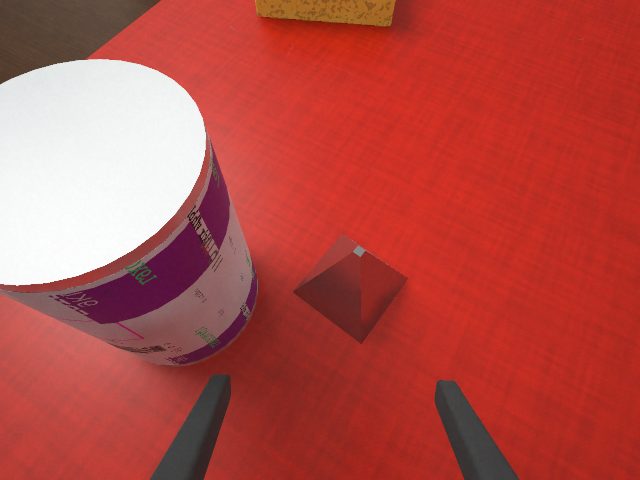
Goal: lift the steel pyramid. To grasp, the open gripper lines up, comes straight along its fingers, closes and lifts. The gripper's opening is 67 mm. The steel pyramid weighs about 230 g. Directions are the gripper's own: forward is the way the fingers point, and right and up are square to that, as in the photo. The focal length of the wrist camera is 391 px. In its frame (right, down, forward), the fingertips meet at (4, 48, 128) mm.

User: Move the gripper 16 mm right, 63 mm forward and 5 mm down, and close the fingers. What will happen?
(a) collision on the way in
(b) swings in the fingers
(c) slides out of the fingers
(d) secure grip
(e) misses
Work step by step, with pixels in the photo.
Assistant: Open fingertips: (293, 308) and (432, 311)
Their height above the table: 10 mm
Way in: clear.
The fingers overlap it by 7 mm from their tips.
They meet a corner or a slope.
That's too steep for friction to hold.
Answer: c

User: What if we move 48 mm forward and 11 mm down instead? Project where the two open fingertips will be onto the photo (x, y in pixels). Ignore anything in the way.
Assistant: (255, 335) and (403, 339)

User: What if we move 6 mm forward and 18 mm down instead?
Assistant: (236, 416) and (424, 421)

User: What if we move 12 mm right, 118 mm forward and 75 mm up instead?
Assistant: (294, 131) and (415, 134)
